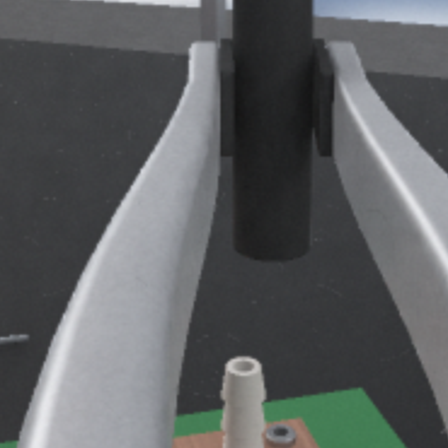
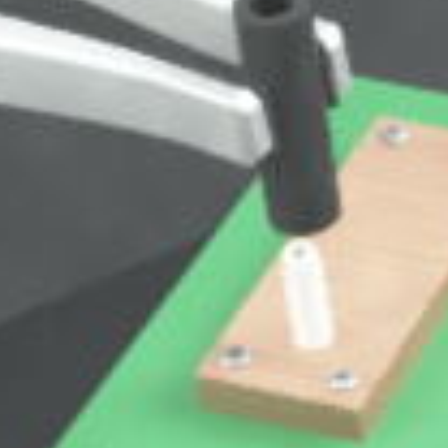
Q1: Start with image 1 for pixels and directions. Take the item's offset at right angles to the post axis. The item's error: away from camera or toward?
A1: Away from the camera.
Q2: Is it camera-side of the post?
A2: No.
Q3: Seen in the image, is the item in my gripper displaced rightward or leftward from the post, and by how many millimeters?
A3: Rightward, 4 mm
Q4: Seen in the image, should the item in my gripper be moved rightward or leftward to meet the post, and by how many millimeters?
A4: Leftward, 4 mm
